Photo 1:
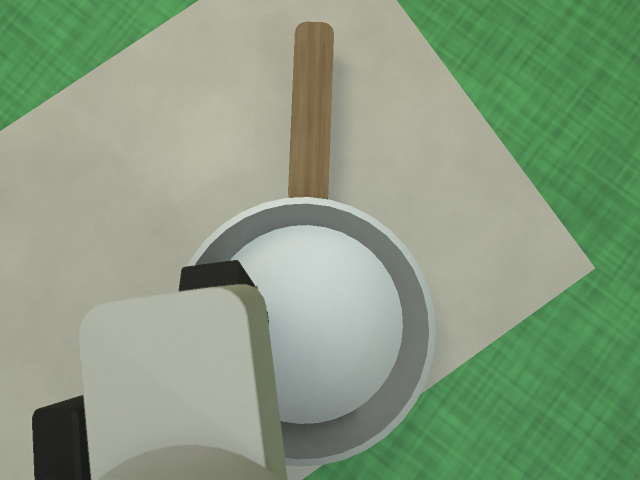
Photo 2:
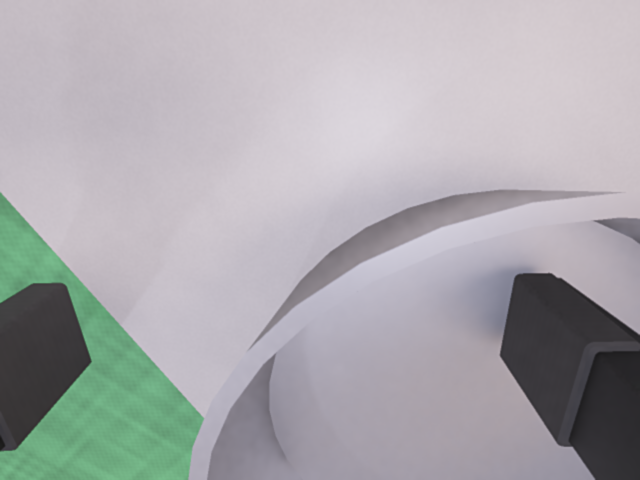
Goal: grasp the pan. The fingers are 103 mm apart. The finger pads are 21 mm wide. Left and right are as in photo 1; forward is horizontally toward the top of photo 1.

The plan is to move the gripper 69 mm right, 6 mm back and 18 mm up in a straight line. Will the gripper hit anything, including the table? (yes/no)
no
